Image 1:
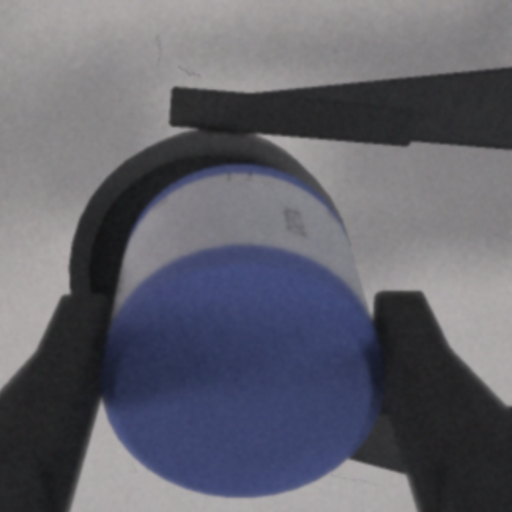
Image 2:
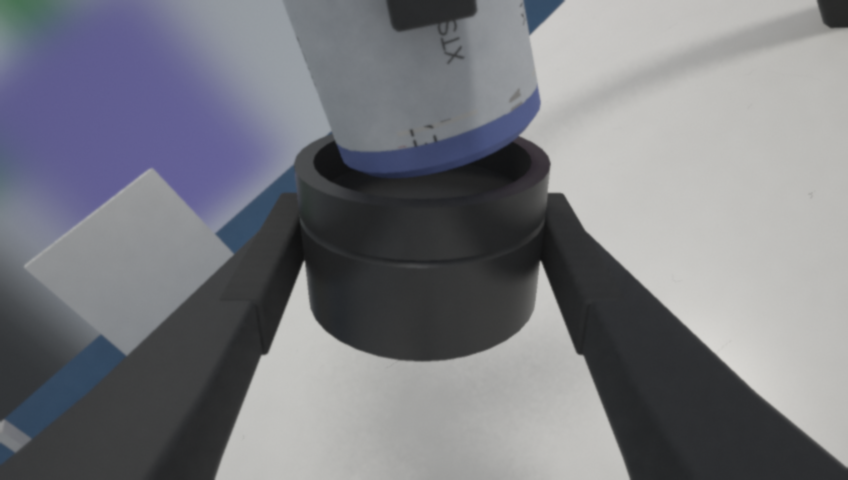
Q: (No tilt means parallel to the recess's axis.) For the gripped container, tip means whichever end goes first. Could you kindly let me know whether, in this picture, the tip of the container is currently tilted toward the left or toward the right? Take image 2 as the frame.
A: The tip is tilted toward the right.

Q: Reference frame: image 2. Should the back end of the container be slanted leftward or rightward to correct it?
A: It should be slanted rightward.

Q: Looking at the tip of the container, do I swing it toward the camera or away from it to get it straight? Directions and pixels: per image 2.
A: Toward

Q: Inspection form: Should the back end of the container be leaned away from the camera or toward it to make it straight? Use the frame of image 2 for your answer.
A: The back end should be leaned 3° away from the camera.

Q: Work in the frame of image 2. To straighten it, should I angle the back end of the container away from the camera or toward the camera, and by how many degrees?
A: Away from the camera, 3 degrees

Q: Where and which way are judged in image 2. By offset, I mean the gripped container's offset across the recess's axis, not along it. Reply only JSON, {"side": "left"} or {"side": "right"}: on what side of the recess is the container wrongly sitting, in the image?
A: {"side": "right"}

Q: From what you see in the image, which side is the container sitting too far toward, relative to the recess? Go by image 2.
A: The right

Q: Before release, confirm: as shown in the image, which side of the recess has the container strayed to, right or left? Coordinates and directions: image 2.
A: Right

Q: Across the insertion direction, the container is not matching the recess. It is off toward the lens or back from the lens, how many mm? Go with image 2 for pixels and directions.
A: Toward the lens, 4 mm.
